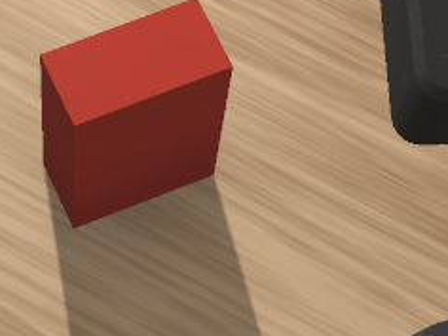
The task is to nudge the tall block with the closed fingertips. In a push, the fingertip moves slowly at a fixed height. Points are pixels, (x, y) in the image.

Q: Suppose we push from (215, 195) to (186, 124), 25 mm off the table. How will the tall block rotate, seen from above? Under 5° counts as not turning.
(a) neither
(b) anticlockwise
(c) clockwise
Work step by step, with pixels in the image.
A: In the image, it goes mostly up.
The center of mass is at (132, 118). Projected to the push's height, it's at (130, 139).
The push's line passes right of the center of mass.
Pushing up, right of the center of mass, turns it counterclockwise.
Answer: b
